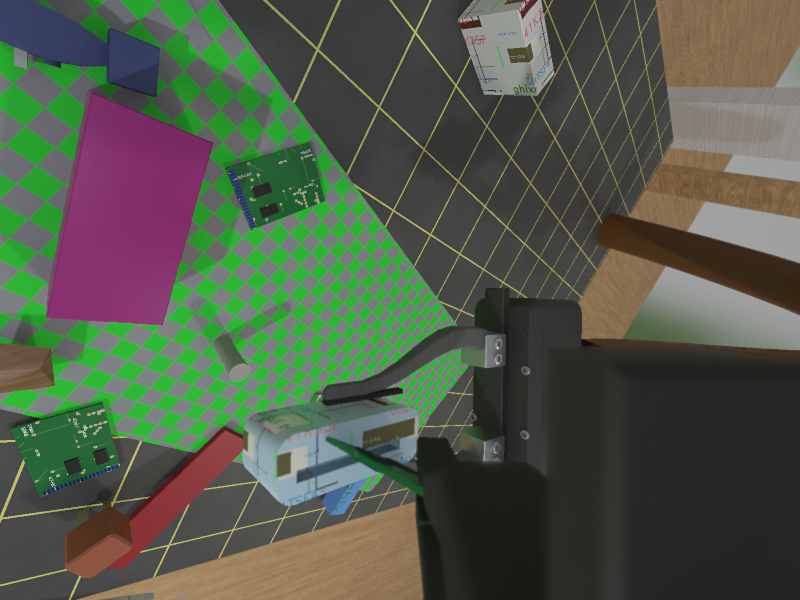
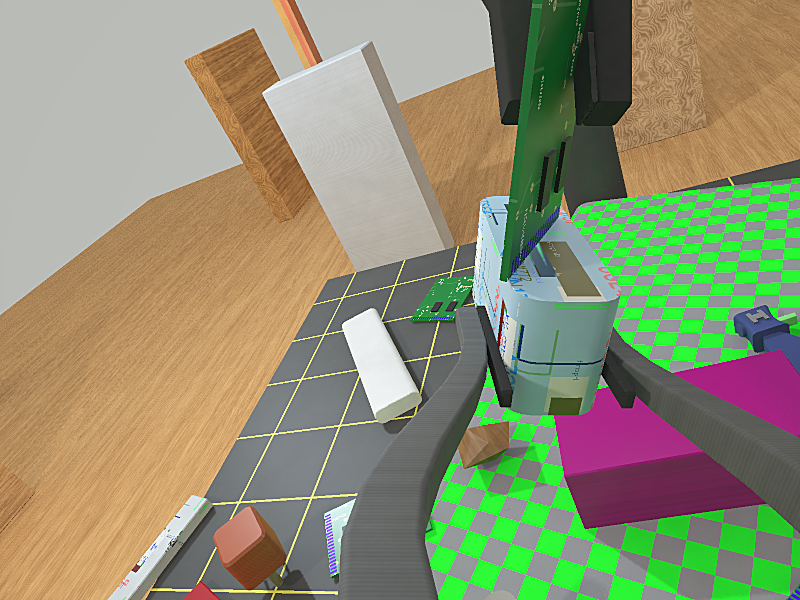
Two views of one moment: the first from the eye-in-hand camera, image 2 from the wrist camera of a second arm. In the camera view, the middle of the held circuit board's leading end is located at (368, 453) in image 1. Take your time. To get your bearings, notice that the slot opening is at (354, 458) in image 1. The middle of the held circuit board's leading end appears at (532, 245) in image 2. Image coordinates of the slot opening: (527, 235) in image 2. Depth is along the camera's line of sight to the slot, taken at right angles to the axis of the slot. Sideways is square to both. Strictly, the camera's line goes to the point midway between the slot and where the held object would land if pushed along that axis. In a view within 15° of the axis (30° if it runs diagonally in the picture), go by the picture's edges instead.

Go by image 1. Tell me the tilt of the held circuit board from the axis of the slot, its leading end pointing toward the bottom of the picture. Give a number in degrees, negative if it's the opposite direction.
0

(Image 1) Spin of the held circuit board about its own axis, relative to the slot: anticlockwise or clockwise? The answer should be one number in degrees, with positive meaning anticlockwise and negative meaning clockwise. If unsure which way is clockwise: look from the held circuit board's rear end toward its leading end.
-29

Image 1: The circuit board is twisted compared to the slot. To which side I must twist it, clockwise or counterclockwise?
Counterclockwise

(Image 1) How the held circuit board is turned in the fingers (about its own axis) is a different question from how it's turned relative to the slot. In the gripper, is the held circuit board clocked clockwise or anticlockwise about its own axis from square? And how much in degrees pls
clockwise, 29°

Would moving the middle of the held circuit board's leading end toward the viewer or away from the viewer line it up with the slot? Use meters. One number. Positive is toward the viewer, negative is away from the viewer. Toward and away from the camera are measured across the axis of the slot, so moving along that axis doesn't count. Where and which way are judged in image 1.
0.0051
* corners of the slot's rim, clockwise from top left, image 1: (296, 470), (399, 438), (399, 448), (296, 483)
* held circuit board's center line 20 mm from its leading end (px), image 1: (407, 474)
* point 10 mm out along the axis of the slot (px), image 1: (371, 468)
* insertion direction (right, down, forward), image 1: [-0.66, 0.00, 0.75]
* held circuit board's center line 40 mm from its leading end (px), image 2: (561, 53)
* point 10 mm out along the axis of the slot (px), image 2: (532, 194)
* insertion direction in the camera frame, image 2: [-0.01, 0.87, 0.50]
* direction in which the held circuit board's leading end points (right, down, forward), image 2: [-0.01, 0.87, 0.50]
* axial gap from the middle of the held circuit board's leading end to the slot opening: 0.0002 m
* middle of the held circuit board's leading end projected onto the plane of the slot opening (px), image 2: (532, 246)
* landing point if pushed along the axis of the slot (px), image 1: (368, 453)
